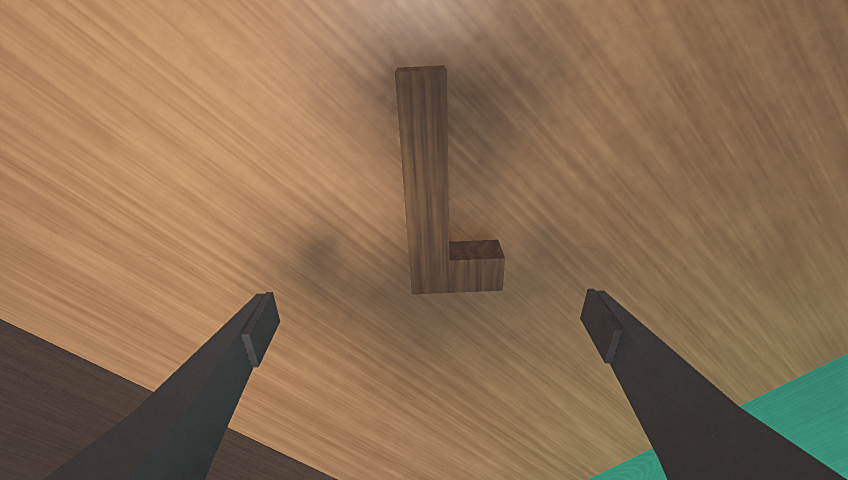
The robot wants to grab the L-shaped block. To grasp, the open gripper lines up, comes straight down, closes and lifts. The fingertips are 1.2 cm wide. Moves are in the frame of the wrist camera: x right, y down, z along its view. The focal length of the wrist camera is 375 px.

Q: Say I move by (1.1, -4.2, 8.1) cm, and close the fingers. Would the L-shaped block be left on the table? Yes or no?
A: Yes
